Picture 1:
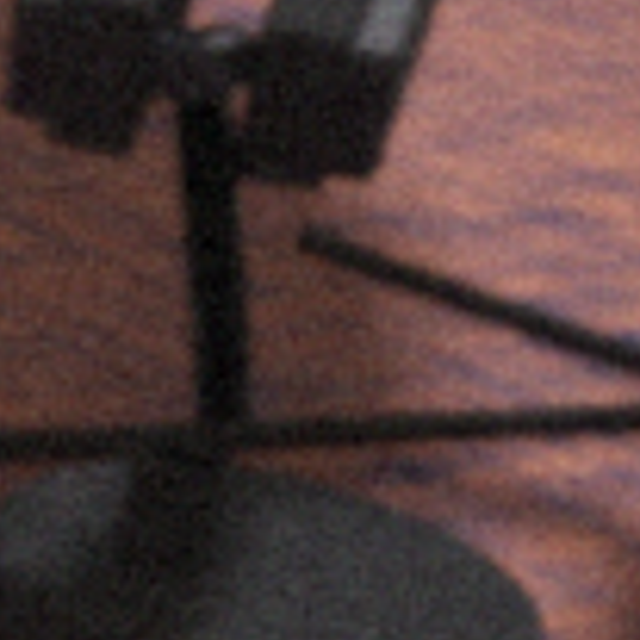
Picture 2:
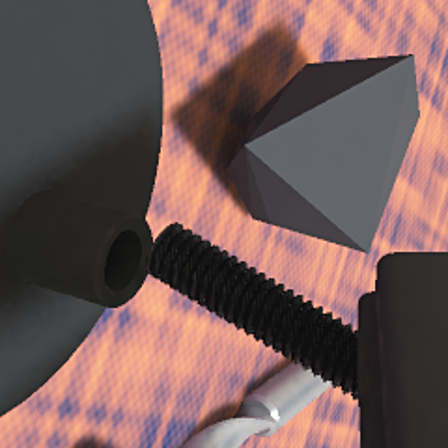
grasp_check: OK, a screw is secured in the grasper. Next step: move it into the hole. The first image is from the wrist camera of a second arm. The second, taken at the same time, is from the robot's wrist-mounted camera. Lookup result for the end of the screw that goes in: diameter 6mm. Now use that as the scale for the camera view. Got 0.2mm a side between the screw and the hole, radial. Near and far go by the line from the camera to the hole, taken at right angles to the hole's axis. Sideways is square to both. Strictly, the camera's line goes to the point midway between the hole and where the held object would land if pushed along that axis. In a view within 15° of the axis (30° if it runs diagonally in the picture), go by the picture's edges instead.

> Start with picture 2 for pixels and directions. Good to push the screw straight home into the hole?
Not yet. Tilt the screw's tail end 14 deg up in the image and 10 deg toward the camera, pivoting on its leading end. Move the screw 2.3 mm down in the image and 1.6 mm away from the camera. Then guide it straight in.
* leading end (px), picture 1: (226,421)
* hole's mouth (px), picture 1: (187,455)
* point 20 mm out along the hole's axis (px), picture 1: (238,263)
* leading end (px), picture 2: (161,247)
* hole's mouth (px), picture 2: (127,261)
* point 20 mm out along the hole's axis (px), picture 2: (300,311)
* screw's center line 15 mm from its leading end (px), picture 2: (289,323)
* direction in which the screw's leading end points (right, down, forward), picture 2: [-0.84, -0.45, 0.29]
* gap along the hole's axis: 4.4 mm
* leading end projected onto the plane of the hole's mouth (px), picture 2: (125,237)
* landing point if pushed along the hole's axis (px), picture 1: (215,462)
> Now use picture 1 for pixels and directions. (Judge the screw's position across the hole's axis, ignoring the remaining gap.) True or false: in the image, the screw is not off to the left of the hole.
True
